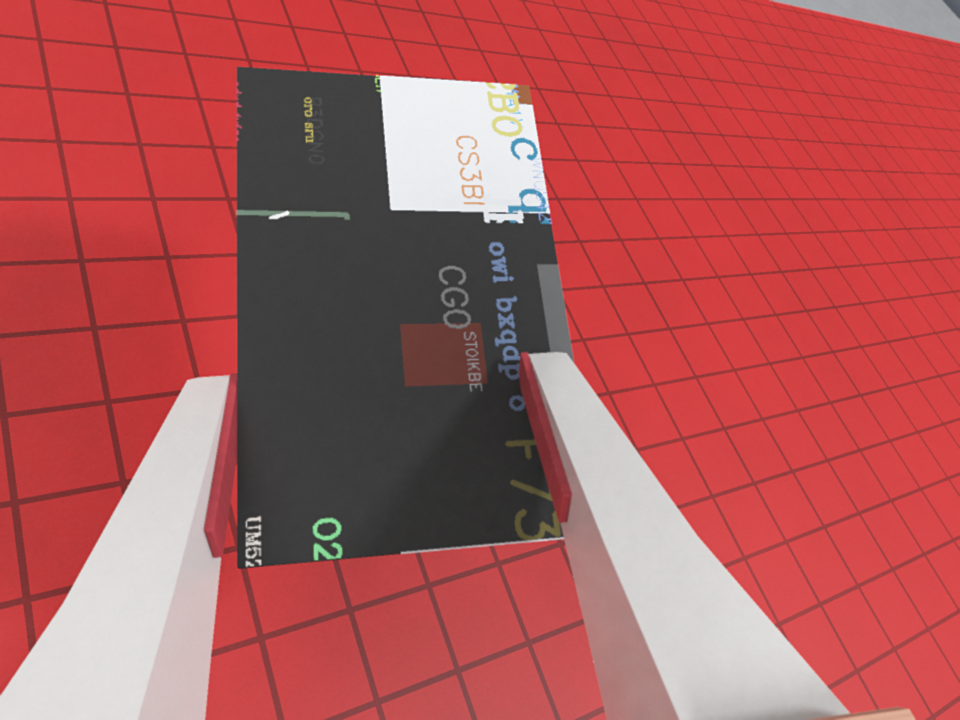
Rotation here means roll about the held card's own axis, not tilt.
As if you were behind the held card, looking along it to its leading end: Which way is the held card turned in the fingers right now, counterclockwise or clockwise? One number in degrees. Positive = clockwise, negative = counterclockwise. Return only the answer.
7
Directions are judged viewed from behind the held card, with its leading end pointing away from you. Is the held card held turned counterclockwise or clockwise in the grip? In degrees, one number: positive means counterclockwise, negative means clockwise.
-7
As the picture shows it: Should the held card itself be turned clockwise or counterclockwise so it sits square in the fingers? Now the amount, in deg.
Counterclockwise, 7°
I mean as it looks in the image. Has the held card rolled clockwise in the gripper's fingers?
Yes
